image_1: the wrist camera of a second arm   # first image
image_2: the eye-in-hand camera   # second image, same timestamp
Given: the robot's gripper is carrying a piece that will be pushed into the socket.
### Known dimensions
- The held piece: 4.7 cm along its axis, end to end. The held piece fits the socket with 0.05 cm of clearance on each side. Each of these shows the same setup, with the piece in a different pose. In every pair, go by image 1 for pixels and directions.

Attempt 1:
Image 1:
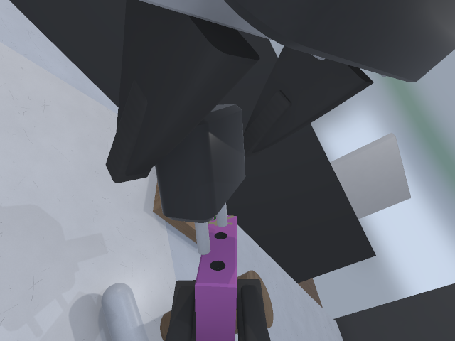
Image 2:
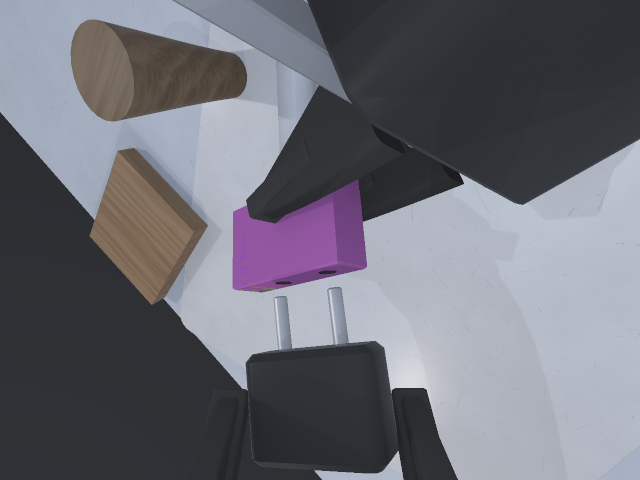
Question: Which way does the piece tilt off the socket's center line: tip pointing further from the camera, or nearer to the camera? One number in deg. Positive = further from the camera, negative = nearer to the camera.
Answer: -0.5
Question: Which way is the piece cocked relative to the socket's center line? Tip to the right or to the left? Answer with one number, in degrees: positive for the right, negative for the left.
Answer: 5.0
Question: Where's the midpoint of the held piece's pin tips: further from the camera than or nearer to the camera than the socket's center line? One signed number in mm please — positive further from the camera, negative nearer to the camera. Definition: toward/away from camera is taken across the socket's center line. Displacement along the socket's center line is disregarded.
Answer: 1.7
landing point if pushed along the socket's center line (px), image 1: (214, 246)

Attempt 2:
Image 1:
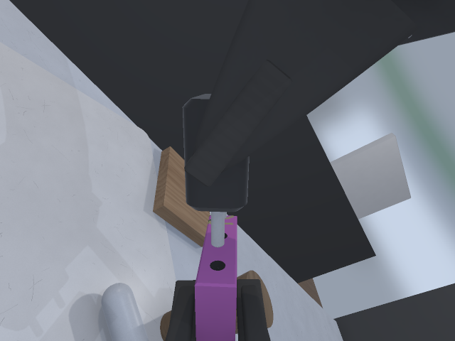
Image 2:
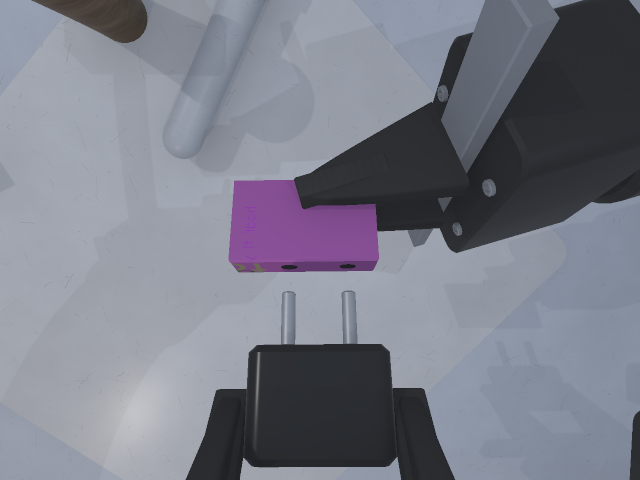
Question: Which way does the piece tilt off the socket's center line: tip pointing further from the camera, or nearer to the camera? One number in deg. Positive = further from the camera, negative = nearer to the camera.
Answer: 0.0
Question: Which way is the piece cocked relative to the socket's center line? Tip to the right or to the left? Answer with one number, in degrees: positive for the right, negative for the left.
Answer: 0.0
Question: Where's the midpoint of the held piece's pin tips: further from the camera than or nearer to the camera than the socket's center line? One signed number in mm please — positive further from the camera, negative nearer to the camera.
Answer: 0.0
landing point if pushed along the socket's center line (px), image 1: (219, 249)

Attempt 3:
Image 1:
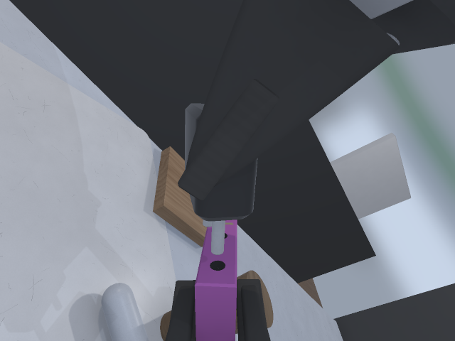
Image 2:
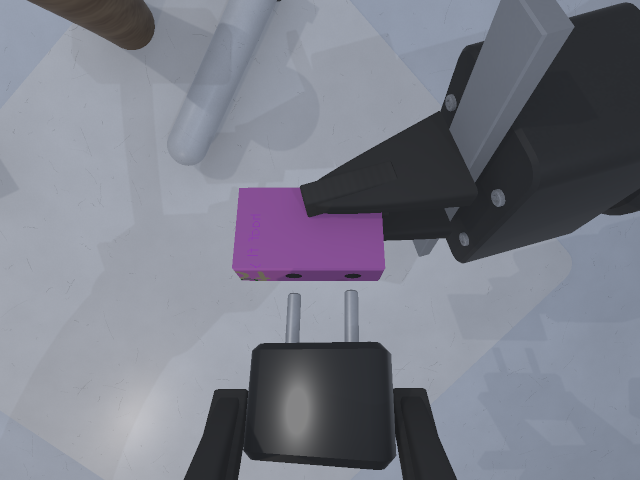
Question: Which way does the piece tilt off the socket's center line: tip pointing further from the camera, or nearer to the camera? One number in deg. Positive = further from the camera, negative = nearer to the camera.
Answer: -1.0
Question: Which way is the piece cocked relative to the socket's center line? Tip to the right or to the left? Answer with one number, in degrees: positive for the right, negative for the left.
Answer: -2.0
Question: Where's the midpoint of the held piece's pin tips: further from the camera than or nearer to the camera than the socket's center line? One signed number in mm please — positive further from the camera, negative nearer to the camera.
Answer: 0.5
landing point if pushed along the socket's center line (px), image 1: (212, 248)

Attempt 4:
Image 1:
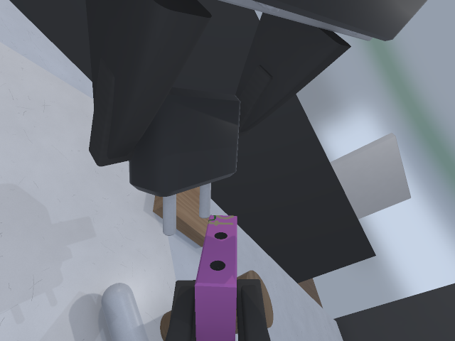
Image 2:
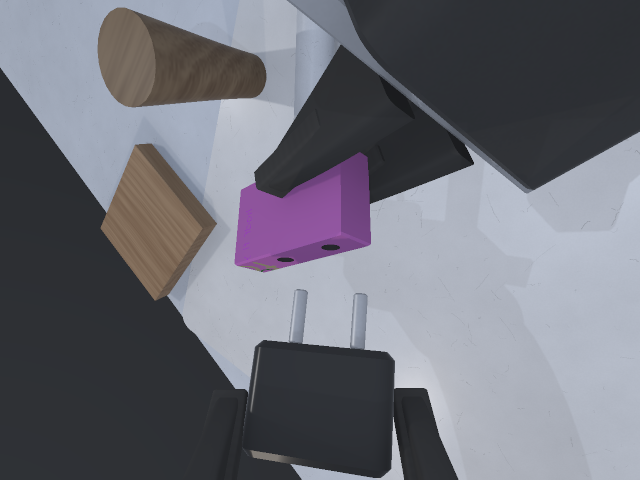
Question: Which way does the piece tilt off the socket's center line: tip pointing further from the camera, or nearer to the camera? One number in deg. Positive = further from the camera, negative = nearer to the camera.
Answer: -4.6
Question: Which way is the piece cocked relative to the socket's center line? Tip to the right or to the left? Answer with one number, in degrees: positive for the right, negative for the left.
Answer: -2.5
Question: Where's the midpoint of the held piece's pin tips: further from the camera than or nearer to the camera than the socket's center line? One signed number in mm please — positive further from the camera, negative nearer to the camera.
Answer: 2.2
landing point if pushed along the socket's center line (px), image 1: (189, 246)

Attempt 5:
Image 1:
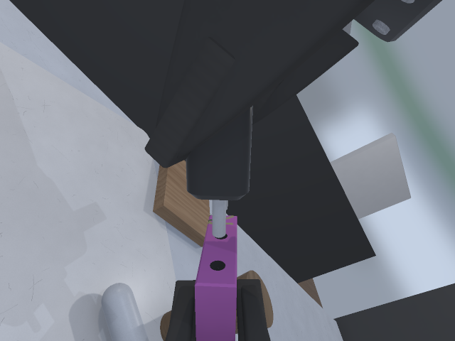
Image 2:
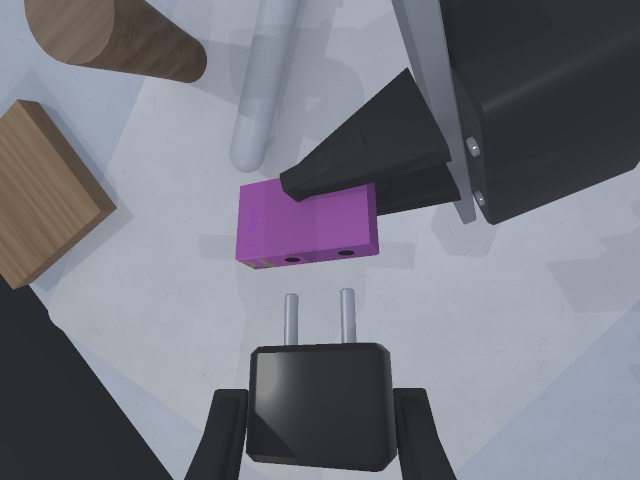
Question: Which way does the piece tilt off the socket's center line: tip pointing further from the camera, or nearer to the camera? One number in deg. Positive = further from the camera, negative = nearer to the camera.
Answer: 0.0
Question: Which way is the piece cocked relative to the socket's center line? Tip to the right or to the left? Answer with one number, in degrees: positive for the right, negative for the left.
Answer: 0.0
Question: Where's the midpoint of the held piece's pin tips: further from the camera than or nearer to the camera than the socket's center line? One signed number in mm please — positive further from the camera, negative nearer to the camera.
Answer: 0.0
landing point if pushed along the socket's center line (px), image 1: (220, 249)
